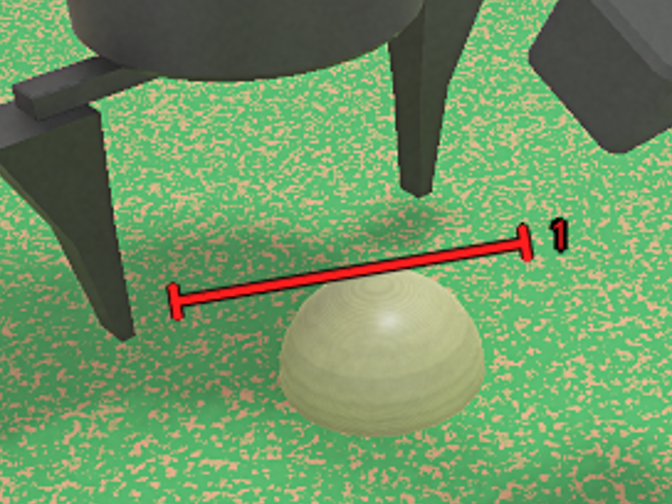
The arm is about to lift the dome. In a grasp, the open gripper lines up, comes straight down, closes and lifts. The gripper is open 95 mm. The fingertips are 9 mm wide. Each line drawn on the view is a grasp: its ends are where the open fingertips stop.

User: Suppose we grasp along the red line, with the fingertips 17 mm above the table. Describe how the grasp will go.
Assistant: It slips out as the fingers close.
